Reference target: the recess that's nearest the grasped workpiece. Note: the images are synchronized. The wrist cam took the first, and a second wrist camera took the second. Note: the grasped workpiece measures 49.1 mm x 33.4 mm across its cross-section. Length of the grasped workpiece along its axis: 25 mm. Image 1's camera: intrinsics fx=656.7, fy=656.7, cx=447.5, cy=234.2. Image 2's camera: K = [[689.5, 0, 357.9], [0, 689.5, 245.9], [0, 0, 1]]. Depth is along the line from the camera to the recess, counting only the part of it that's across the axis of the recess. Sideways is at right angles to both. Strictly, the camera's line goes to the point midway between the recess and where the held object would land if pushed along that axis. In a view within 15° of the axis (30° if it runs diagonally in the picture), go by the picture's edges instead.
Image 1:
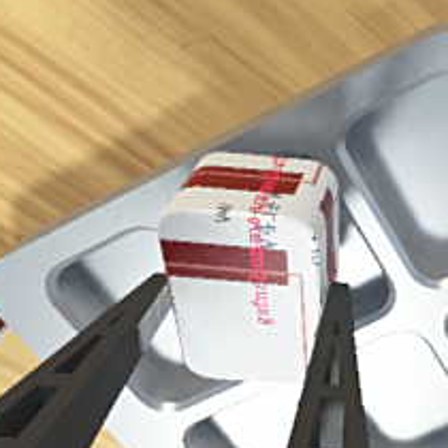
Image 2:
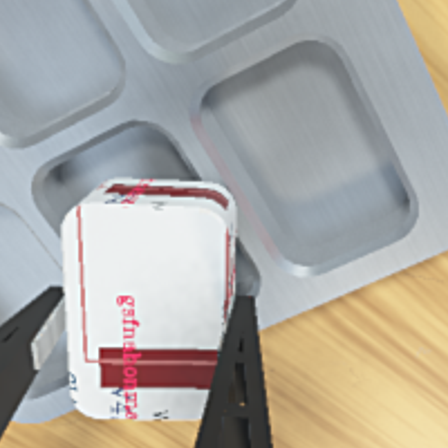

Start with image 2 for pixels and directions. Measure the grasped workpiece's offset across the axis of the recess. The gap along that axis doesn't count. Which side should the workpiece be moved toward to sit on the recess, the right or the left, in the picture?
left
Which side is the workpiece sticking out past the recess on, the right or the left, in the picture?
right
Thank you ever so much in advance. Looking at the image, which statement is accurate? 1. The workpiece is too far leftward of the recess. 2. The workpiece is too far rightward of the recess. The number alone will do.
2
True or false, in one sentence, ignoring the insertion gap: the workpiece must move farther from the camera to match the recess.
False, it must not move farther from the camera.
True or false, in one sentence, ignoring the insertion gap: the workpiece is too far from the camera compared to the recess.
True, it is too far from the camera.
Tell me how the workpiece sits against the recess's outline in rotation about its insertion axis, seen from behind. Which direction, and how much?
Clockwise, 31 degrees
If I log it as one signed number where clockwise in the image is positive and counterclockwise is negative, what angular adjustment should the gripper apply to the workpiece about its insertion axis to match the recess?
-31°
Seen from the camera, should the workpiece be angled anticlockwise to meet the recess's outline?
Yes
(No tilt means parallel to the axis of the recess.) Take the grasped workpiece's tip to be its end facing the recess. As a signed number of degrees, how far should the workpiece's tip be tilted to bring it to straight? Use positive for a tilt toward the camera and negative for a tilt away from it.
+11°
